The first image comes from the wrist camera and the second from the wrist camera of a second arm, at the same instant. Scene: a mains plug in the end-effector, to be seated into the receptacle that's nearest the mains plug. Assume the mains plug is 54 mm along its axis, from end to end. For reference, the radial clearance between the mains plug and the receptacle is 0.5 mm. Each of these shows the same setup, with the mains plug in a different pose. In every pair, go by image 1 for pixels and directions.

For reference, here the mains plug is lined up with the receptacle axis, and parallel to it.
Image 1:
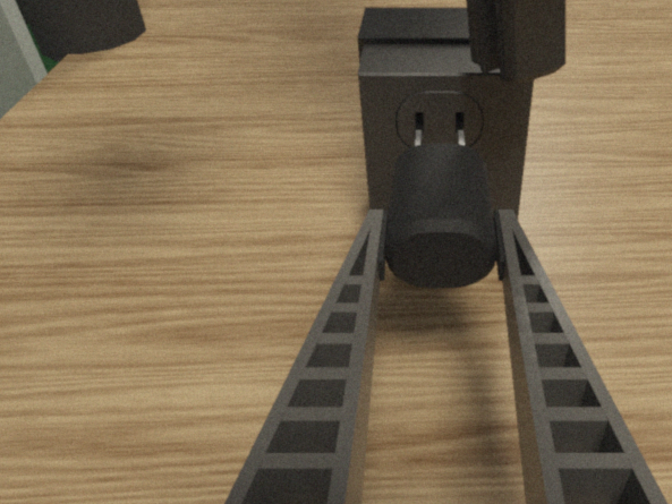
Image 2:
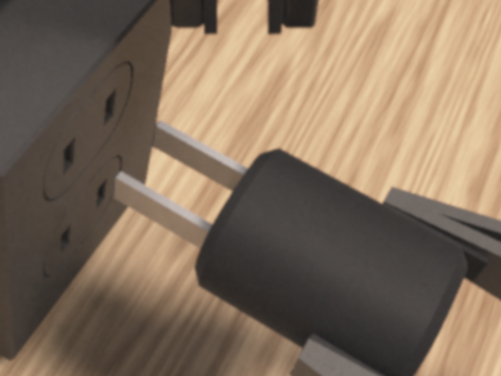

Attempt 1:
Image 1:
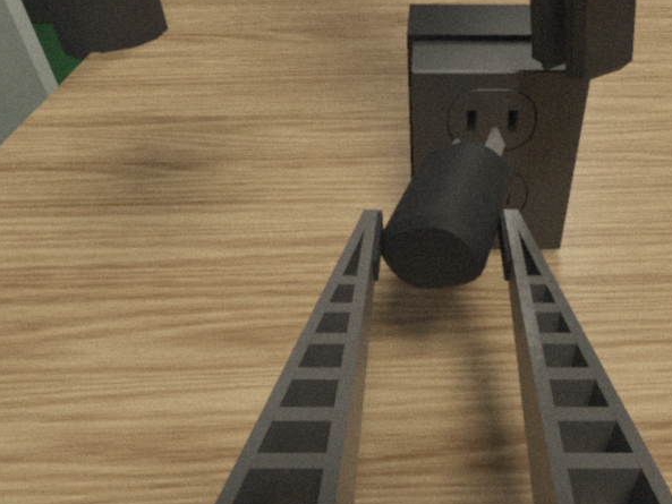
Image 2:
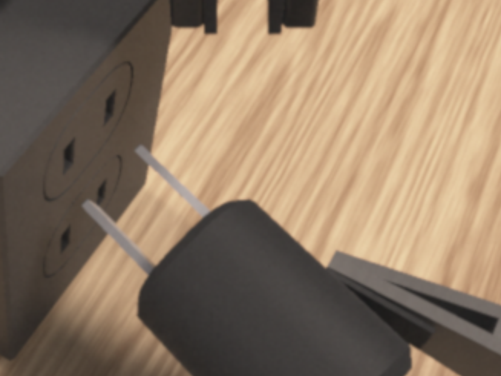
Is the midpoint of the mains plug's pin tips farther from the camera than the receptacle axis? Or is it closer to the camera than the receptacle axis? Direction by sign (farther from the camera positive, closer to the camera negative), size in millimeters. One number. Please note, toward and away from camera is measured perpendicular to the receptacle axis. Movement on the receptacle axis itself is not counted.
1.6
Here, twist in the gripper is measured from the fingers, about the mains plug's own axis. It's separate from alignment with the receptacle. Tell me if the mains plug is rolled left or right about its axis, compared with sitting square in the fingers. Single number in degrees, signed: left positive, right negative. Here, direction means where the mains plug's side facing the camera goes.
27
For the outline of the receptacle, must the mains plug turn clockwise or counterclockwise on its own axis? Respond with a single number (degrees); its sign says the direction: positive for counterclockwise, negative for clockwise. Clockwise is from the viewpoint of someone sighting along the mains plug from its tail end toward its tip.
-27
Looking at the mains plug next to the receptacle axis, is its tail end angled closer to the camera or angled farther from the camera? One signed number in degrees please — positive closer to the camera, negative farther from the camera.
3
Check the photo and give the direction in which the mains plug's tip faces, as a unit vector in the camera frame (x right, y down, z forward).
[0.28, -0.60, 0.75]

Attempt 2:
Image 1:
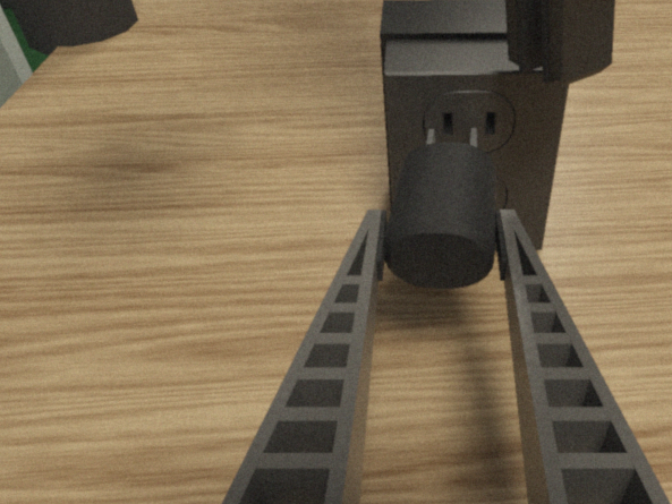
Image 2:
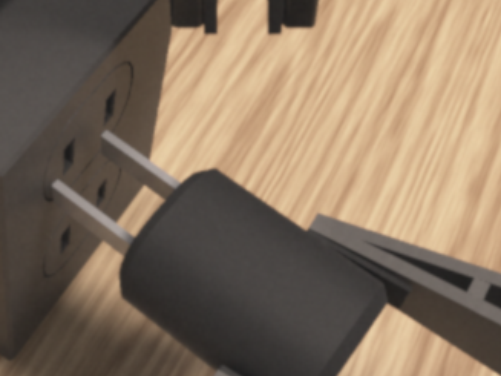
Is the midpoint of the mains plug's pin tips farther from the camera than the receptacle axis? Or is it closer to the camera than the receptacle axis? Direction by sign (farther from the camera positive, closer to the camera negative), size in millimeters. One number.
3.3
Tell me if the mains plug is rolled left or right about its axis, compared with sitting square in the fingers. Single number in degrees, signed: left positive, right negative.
5
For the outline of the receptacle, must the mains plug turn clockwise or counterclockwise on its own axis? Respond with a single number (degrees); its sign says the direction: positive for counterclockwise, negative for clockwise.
-5
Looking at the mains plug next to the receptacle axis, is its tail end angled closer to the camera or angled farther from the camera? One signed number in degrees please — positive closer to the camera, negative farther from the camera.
2
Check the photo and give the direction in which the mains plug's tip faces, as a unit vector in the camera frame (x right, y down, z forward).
[0.09, -0.64, 0.76]

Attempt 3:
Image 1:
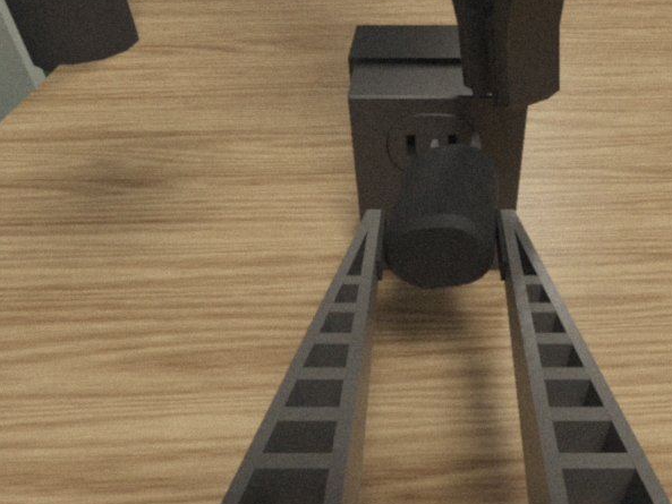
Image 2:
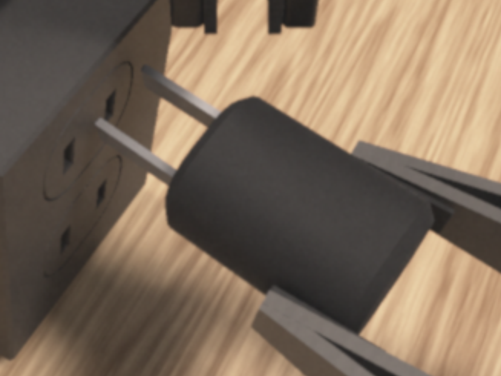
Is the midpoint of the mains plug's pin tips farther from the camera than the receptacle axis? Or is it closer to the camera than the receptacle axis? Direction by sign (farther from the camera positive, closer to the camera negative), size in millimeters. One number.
-1.1
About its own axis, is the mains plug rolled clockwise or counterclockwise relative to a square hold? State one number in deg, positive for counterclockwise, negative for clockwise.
15
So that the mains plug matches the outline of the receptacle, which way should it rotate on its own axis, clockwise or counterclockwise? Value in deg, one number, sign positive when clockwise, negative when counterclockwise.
15
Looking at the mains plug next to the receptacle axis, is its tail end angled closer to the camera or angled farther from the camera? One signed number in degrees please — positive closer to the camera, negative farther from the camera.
3
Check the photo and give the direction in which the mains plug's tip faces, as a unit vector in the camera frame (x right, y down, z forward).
[0.12, -0.59, 0.80]
